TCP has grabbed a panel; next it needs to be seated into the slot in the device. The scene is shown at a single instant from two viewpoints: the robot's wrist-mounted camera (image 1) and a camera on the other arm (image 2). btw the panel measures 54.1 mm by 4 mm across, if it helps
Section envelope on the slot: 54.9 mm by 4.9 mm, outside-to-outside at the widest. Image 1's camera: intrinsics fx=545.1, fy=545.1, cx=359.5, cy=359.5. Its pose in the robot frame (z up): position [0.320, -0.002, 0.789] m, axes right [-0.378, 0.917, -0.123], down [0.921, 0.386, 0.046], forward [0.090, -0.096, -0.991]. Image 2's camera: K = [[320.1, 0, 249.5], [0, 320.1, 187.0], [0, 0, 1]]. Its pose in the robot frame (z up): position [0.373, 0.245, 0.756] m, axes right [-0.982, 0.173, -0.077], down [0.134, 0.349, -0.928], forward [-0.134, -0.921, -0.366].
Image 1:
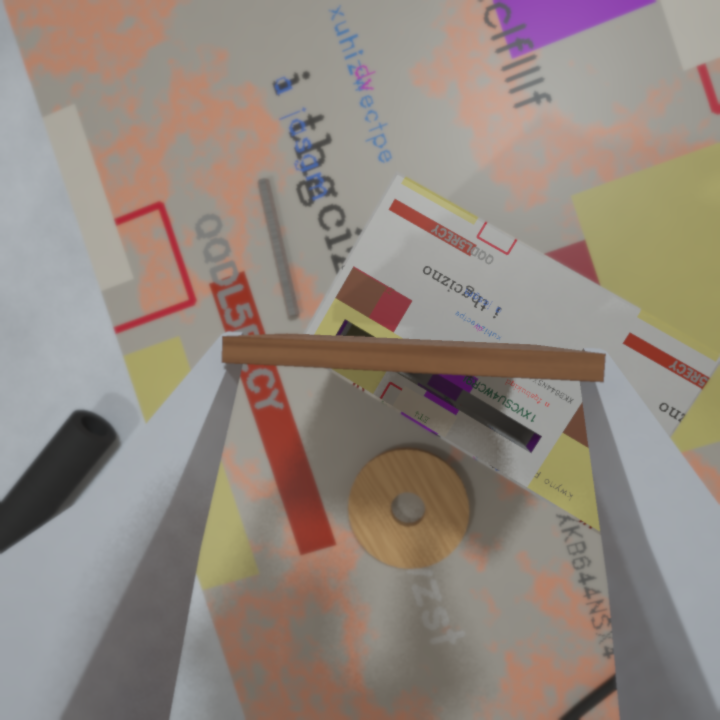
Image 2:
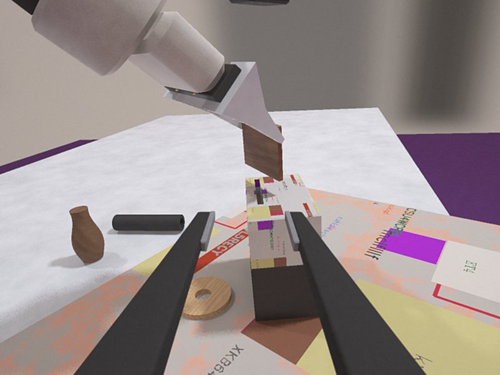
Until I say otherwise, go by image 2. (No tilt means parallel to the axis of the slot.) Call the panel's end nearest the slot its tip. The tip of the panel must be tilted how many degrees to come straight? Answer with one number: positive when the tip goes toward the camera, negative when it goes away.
+2°
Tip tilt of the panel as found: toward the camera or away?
As found, the tip is tilted 2° away from the camera.
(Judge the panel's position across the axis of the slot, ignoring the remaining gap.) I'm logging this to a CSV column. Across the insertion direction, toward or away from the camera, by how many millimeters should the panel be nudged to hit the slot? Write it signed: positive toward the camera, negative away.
11
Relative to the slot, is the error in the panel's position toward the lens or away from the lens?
Away from the lens
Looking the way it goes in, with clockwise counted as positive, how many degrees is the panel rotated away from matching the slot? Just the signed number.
-28
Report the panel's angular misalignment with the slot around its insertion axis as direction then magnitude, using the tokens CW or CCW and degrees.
CCW 28
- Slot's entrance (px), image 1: (436, 385)
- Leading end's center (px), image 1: (408, 347)
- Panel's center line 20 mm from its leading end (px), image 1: (407, 351)
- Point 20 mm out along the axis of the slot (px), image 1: (438, 394)
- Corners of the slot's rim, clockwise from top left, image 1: (344, 318), (542, 436), (531, 453), (335, 335)
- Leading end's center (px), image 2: (262, 171)
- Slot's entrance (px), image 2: (258, 190)
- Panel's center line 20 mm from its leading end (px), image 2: (261, 148)
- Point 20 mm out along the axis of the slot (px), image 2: (256, 167)
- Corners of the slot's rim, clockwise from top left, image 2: (254, 179), (259, 179), (263, 204), (257, 204)
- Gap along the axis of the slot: 13 mm
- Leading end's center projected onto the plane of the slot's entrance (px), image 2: (263, 185)
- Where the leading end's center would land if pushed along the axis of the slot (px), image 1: (409, 346)
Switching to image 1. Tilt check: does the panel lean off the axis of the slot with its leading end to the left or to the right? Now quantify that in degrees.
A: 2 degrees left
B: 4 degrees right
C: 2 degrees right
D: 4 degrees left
A
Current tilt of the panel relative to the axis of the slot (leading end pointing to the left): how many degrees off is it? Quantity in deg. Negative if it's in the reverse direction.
2
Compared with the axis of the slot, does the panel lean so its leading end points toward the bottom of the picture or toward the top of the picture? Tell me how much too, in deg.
Up, 1 degree
